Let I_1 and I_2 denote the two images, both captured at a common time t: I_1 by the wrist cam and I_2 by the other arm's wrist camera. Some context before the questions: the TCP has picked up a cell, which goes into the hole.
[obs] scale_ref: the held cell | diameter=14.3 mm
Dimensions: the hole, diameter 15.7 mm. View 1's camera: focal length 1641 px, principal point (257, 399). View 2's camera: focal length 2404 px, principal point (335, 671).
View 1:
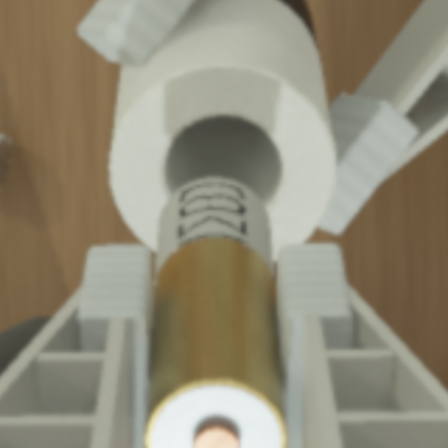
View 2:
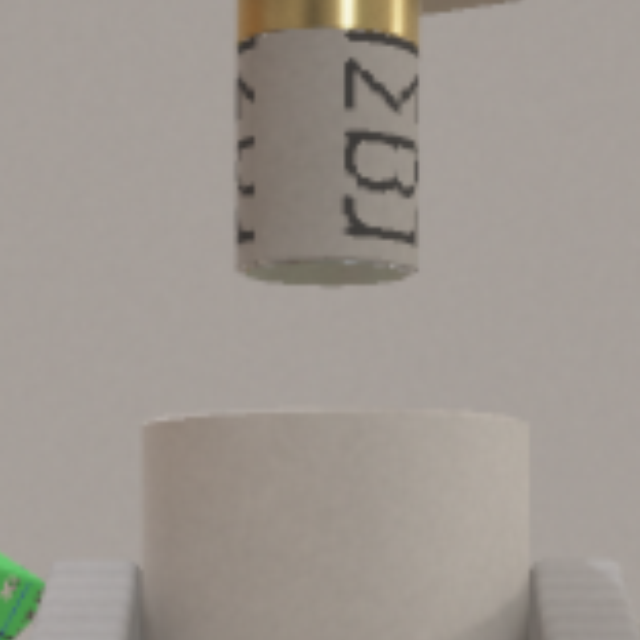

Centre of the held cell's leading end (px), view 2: (326, 274)
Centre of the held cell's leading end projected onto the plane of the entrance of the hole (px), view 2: (326, 427)
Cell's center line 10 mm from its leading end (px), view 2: (327, 145)
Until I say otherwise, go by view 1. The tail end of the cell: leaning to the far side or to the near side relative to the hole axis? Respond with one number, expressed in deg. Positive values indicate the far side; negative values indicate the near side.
-1
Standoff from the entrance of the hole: 12 mm
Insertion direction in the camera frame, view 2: [0.00, 1.00, 0.02]
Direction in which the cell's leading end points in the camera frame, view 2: [-0.01, 1.00, 0.02]
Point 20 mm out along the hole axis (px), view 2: (335, 162)
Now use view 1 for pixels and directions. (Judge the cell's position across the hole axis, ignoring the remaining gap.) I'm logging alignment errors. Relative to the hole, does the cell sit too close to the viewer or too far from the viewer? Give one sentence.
It sits too far from the viewer.
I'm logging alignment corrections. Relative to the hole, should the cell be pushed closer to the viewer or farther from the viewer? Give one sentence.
It should be pushed closer to the viewer.
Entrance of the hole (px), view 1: (223, 172)
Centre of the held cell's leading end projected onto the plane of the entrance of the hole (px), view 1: (213, 189)
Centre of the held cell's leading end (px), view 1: (214, 228)
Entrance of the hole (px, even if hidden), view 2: (335, 424)
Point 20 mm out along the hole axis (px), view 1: (225, 239)
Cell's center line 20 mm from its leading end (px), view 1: (215, 302)
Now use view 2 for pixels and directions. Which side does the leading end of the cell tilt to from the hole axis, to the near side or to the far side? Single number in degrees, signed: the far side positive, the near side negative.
0
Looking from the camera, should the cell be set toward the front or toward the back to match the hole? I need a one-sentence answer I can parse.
It should be set toward the front.
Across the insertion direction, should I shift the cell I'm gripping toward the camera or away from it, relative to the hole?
I should shift it toward the camera.
